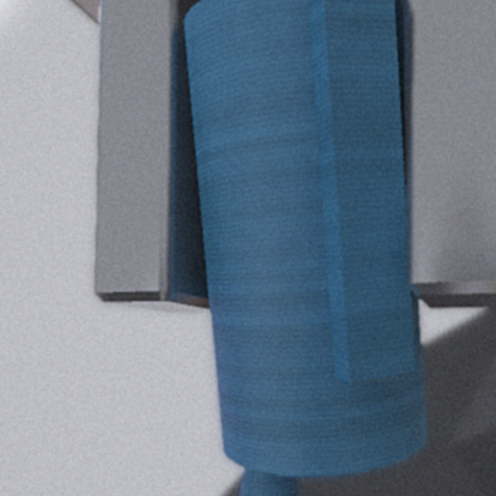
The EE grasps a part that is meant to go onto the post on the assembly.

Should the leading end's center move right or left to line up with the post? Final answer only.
Left
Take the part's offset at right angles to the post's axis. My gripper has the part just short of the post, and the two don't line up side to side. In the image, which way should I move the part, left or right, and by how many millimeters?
Left, 5.3 mm
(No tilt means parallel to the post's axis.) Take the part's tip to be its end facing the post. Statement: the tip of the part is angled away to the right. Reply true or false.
true
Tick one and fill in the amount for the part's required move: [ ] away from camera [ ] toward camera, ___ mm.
Away from camera, 0.8 mm
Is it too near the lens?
Yes
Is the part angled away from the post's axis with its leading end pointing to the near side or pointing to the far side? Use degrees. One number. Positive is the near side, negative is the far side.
-4.3
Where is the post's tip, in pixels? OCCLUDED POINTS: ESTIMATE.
[269, 457]
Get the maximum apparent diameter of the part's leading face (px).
204 px
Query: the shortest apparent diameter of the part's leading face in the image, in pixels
64 px
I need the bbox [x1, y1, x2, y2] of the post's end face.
[245, 451, 292, 463]
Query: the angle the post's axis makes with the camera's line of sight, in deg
75.6 degrees
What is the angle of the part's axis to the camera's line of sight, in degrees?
72.4 degrees
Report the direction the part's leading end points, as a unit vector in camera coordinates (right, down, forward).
[0.08, 0.99, 0.10]
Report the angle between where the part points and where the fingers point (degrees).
11.2 degrees
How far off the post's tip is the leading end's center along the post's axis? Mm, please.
1.7 mm
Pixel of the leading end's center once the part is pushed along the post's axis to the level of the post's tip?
[323, 459]
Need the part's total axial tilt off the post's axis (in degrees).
5.2 degrees
